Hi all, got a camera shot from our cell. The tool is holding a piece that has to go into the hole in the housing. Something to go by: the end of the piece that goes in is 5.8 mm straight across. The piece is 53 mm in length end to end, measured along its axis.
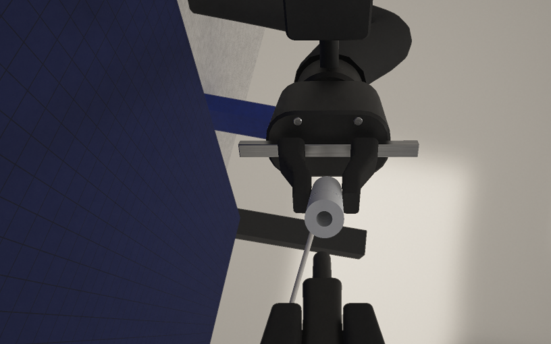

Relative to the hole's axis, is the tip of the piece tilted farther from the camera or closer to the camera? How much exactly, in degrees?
Closer, 10°
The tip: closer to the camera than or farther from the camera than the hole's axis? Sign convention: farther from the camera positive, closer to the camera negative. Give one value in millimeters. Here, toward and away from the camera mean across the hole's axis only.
7
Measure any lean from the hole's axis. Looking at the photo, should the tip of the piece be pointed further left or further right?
It should be pointed further right.
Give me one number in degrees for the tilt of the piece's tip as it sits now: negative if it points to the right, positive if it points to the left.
+3°
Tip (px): (321, 258)
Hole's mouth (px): (324, 218)
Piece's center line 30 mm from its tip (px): (322, 326)
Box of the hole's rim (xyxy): [316, 211, 332, 226]
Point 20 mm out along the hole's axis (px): (322, 237)
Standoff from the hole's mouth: 20 mm
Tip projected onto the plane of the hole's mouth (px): (323, 237)
